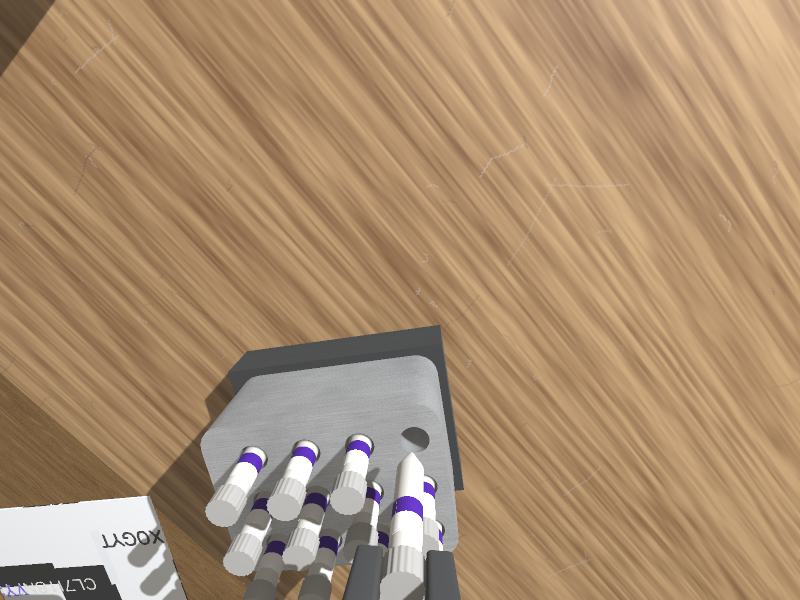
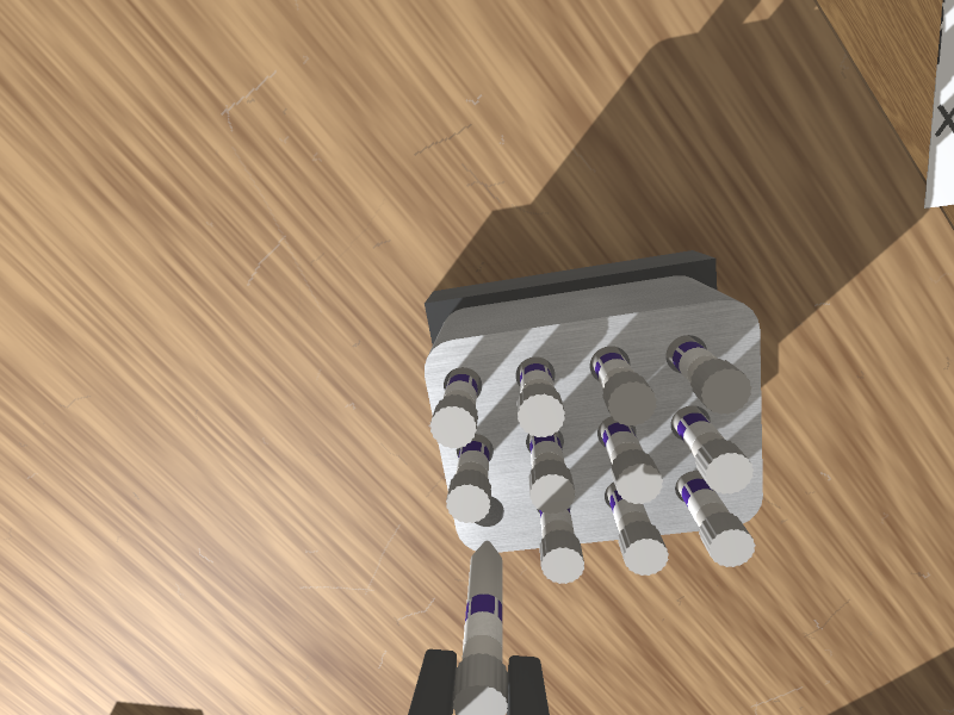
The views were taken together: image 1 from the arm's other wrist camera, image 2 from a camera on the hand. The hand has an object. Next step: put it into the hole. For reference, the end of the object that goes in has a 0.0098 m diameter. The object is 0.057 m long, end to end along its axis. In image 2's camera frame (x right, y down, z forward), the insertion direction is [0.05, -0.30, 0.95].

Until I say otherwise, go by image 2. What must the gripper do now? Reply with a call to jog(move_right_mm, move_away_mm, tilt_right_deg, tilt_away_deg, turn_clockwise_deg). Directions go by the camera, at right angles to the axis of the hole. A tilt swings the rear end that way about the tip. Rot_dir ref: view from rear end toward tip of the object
jog(-1.0, -2.8, -1, 0, 0)
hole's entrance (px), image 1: (414,440)
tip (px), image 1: (411,455)
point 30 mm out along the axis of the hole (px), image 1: (412,490)
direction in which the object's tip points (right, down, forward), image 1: [0.06, -0.29, 0.95]
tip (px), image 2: (487,543)
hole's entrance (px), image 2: (486,511)
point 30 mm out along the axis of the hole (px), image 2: (482,569)
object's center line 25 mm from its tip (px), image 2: (484,600)
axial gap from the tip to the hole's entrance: 13.9 mm
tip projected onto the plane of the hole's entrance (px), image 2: (488,518)
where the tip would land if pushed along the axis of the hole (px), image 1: (412,434)

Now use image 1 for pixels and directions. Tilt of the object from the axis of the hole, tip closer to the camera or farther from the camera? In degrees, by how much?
0 degrees
